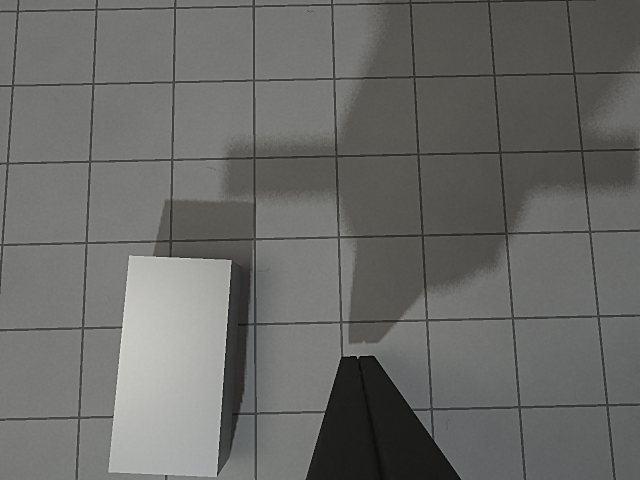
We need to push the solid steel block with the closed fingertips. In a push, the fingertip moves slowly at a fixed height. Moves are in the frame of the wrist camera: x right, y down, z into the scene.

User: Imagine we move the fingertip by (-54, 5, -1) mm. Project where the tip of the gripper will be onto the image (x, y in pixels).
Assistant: (159, 387)

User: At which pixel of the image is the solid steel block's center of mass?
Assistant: (181, 360)

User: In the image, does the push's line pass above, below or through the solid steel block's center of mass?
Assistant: Below it

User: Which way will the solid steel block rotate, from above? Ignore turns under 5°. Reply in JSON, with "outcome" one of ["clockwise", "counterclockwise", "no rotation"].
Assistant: {"outcome": "clockwise"}

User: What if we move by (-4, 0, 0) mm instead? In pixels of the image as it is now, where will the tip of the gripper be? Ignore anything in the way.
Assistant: (342, 368)

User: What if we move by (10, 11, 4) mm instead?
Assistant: (394, 402)

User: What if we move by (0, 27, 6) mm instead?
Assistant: (356, 457)

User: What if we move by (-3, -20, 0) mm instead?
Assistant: (347, 295)
